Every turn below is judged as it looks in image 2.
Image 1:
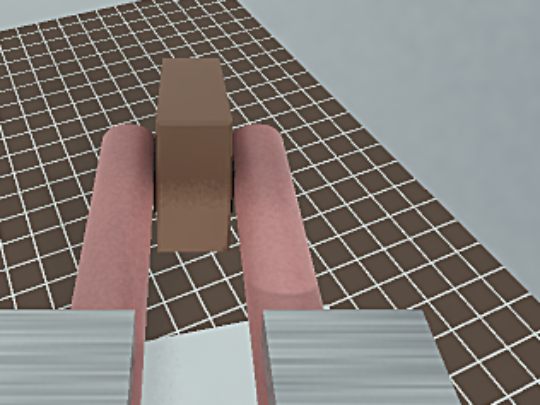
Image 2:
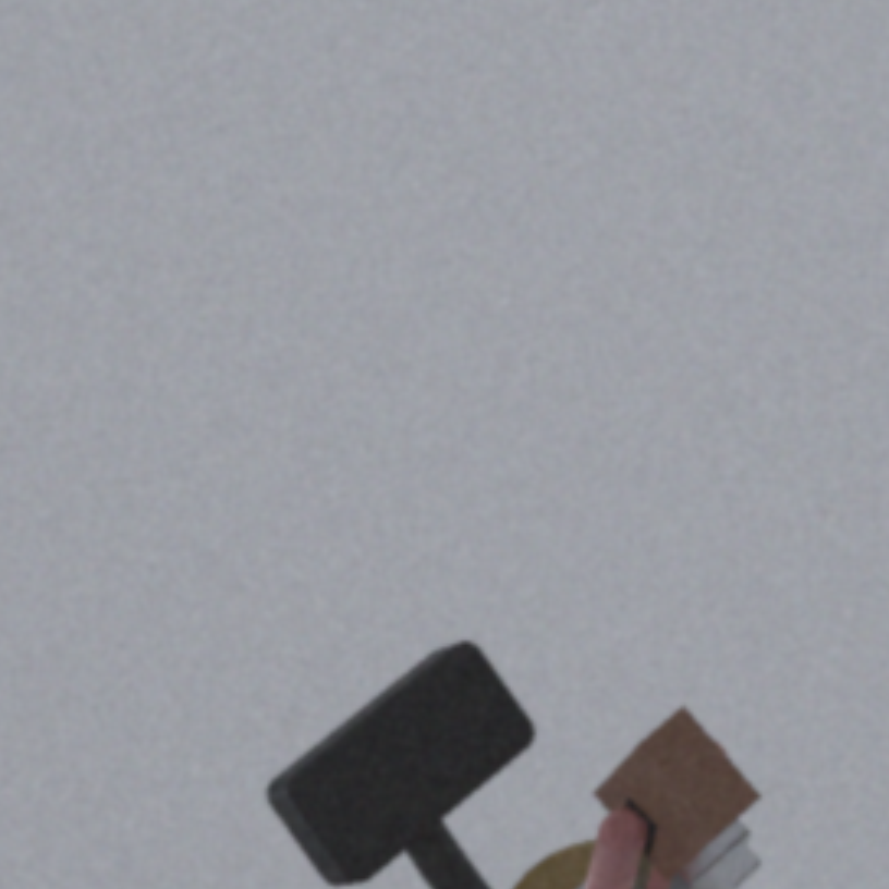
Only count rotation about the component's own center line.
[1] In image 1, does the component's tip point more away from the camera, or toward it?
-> Away
